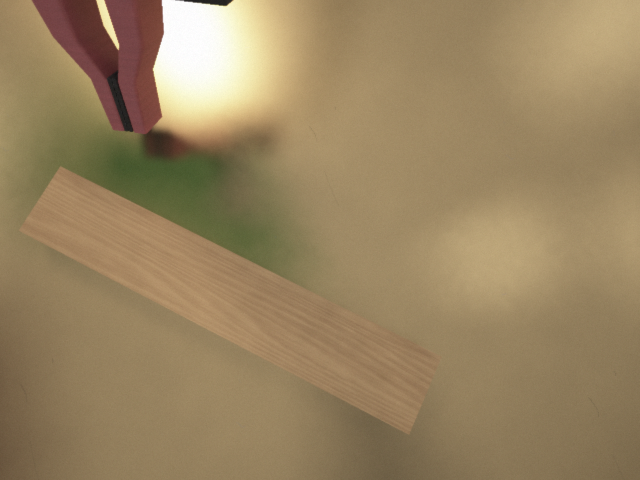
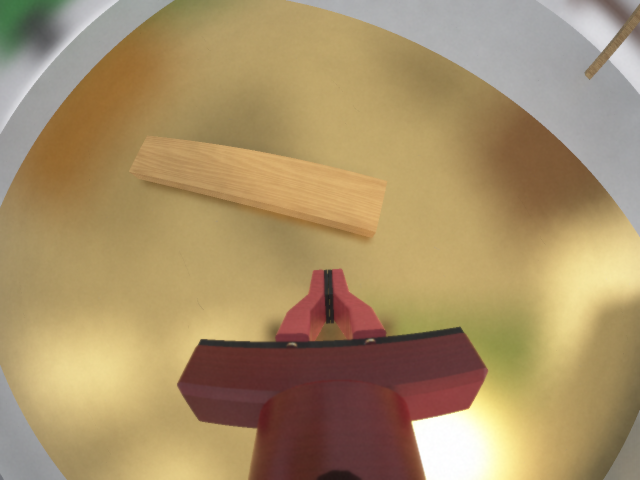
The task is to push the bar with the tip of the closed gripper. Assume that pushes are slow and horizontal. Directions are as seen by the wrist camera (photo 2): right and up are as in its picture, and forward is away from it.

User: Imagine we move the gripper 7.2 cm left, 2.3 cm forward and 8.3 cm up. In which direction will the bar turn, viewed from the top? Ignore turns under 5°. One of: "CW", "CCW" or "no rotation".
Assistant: CCW
